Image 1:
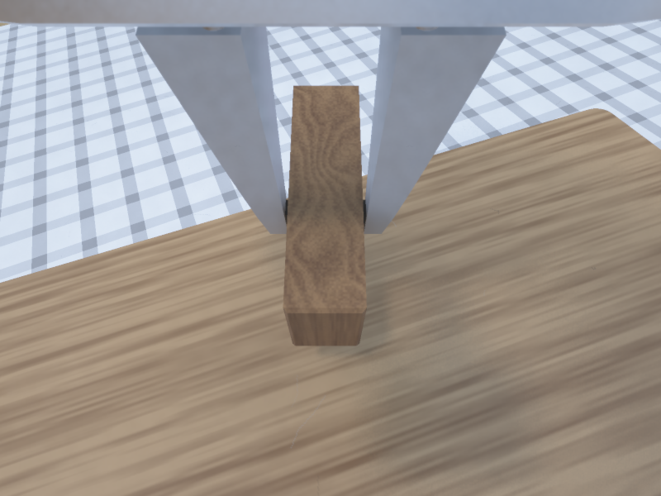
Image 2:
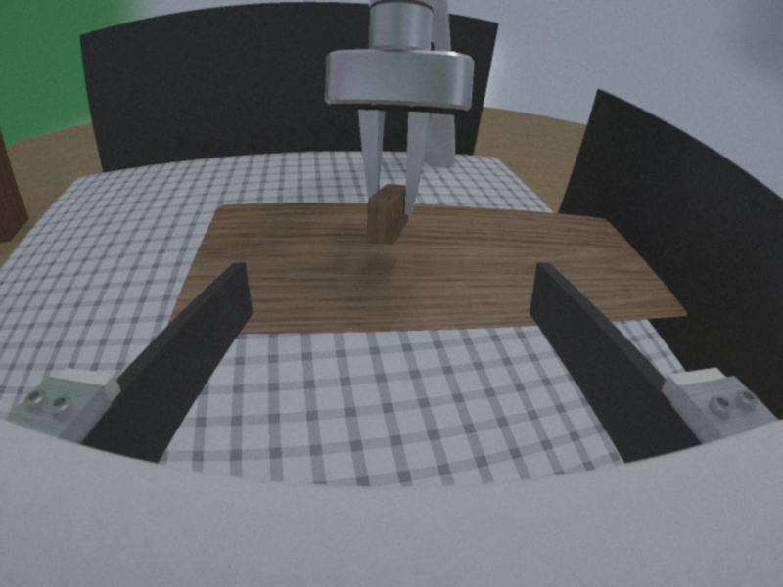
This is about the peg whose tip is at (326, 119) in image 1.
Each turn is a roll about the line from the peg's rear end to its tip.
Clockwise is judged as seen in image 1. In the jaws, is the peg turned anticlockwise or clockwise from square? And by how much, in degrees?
0°
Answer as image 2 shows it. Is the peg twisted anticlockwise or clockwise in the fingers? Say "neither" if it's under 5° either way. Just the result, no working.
neither
